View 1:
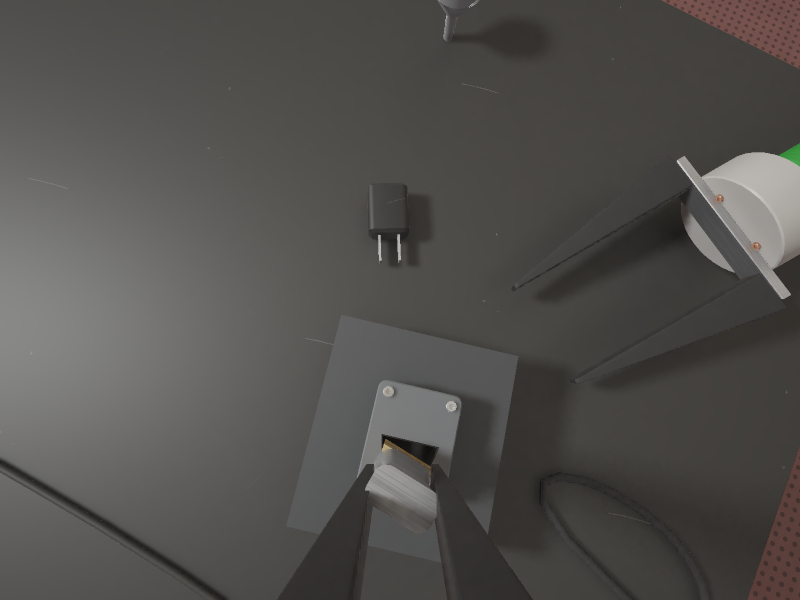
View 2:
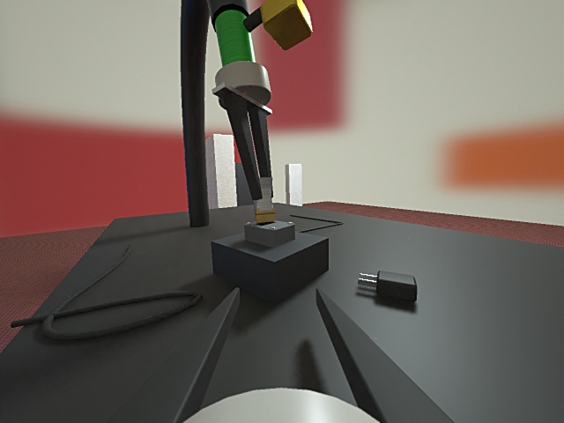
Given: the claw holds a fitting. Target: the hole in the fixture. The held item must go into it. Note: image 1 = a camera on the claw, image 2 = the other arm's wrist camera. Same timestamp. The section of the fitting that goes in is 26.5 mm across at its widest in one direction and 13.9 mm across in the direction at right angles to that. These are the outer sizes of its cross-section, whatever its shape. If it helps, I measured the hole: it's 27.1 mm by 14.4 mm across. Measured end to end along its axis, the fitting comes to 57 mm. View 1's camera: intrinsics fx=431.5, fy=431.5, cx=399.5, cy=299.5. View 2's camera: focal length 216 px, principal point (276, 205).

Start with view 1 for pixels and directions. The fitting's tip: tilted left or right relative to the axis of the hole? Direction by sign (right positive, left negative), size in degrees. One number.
3
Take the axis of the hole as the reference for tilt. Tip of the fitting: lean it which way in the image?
Left
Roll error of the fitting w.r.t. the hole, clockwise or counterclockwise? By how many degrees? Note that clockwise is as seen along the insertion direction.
clockwise, 18°
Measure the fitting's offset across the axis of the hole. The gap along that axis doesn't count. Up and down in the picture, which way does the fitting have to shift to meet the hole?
Up
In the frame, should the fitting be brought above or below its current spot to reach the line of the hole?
Above
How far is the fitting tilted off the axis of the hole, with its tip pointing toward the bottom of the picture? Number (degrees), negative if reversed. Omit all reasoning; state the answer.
-1
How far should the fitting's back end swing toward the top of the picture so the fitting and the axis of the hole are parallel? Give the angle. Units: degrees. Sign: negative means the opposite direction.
1
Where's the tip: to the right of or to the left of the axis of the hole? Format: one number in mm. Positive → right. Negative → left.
-2.5
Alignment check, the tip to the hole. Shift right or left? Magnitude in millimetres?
right, 2.5 mm
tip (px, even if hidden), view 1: (401, 466)
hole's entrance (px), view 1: (406, 457)
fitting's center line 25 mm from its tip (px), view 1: (402, 478)
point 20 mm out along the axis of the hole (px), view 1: (409, 464)
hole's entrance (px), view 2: (265, 223)
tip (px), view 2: (263, 221)
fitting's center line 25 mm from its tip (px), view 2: (263, 202)
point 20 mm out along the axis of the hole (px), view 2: (264, 207)
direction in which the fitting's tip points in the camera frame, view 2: [0.02, 1.00, 0.08]
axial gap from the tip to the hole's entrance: 1.5 mm
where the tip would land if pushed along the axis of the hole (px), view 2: (263, 222)
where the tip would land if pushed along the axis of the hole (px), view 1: (401, 465)
